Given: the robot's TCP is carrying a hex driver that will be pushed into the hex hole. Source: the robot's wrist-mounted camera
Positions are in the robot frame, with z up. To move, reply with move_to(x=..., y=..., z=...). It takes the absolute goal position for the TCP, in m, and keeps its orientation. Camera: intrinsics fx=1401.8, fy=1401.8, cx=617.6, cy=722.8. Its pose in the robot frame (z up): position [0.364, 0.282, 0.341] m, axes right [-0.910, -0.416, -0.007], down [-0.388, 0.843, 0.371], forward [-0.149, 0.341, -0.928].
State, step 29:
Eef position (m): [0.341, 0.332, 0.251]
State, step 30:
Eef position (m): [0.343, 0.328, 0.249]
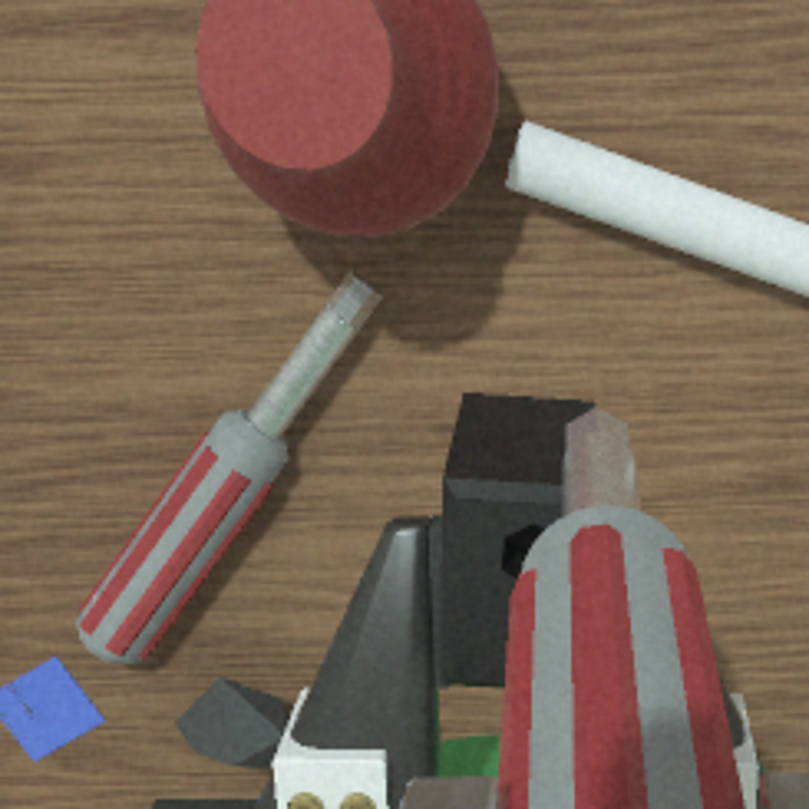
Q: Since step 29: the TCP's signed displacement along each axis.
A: [0.002, -0.004, -0.002]

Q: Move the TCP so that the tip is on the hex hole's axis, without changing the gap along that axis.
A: move_to(x=0.344, y=0.347, z=0.247)
